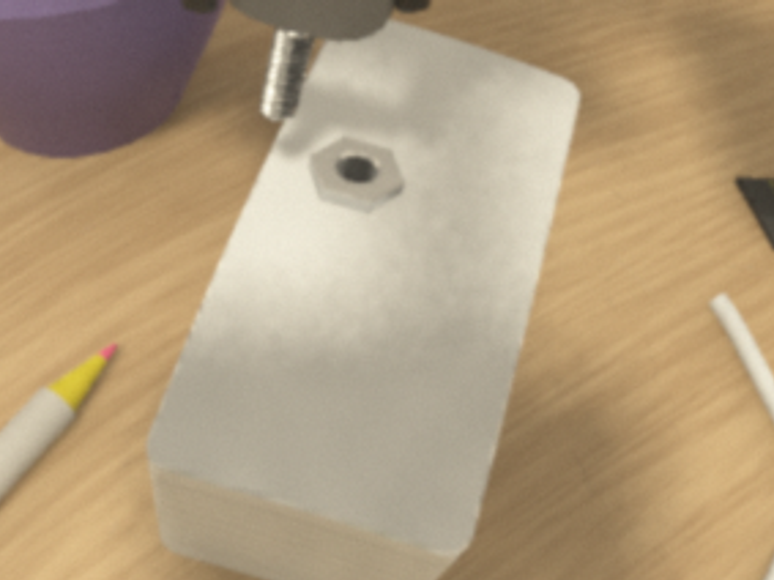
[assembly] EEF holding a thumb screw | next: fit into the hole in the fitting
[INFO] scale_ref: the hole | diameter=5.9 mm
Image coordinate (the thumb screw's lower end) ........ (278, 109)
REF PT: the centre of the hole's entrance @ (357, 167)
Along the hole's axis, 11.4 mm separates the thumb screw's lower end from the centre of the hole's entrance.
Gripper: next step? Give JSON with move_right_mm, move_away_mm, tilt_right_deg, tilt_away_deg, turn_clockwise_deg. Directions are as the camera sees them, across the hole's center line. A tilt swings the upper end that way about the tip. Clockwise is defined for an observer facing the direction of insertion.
{"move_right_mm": 12.1, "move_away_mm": 1.8, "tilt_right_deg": -3, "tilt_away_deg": 0, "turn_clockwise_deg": 0}

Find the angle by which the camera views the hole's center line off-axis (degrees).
43

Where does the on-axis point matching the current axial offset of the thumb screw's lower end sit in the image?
(370, 116)

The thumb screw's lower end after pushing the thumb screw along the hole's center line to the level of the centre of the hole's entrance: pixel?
(271, 162)
